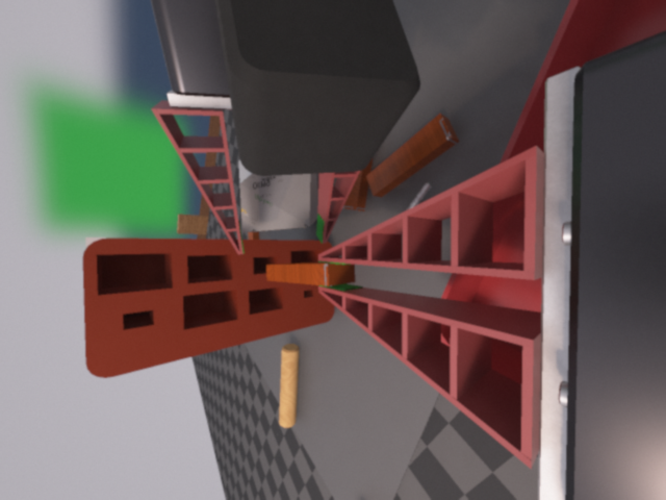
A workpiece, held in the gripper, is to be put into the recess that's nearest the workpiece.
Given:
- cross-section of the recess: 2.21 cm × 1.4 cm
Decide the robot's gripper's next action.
Swing the workpiece's tail end 2° toward the bottom of the picture, pivoting on its tip. Shift the workpiece 4.2 mm toward the top of the picture and 4.7 mm away from the viewer. Then slide it straight in.

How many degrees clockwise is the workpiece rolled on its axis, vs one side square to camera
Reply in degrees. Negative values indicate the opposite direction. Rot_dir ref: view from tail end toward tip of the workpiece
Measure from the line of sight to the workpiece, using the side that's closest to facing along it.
-5
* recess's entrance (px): (265, 265)
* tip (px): (278, 271)
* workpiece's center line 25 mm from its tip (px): (296, 272)
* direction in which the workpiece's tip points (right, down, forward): [-0.63, 0.05, 0.78]
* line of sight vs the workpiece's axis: 28°
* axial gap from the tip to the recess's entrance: 32.3 mm
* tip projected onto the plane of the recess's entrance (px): (260, 269)
